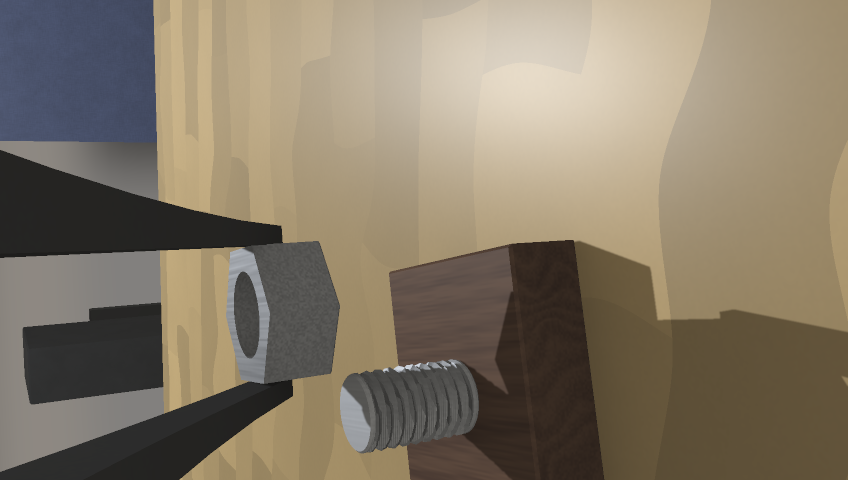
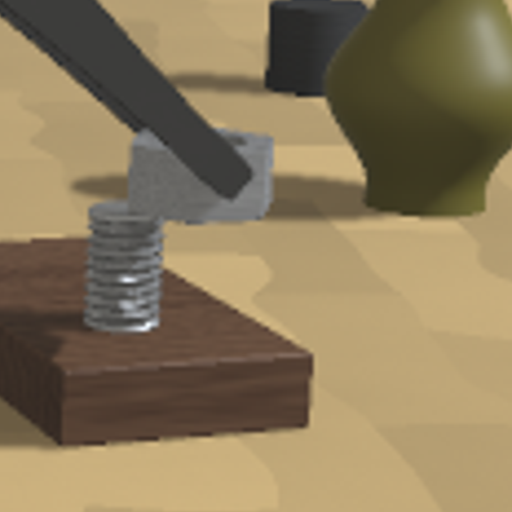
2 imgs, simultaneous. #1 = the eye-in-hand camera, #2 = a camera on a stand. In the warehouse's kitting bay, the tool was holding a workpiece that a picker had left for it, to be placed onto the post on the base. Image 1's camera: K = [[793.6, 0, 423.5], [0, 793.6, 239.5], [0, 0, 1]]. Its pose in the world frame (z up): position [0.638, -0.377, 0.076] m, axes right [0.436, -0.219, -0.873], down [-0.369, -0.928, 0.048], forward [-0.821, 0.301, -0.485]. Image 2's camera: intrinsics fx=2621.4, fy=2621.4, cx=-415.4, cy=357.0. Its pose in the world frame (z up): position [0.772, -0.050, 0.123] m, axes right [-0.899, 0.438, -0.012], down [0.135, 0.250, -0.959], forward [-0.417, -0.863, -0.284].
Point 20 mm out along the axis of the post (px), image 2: (133, 78)
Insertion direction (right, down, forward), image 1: [0.87, -0.05, 0.49]
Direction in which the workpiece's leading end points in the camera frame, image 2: [0.01, 0.96, 0.27]
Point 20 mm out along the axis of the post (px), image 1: (218, 436)
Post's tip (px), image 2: (126, 208)
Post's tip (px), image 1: (354, 413)

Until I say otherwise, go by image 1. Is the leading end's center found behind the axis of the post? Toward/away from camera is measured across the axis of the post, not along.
Yes

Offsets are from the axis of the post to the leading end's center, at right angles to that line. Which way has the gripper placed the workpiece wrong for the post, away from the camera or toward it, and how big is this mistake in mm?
Away from the camera, 3.5 mm.
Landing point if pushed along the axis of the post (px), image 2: (197, 231)
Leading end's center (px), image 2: (199, 209)
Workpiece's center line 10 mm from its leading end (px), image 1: (247, 314)
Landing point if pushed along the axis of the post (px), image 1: (333, 305)

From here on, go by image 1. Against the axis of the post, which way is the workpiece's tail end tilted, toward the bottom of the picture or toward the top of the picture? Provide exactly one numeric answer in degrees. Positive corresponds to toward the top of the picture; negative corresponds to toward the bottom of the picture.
-1
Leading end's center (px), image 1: (312, 307)

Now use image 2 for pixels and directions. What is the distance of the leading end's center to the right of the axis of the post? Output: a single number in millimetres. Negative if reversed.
10.5

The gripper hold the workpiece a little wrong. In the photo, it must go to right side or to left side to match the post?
Left side
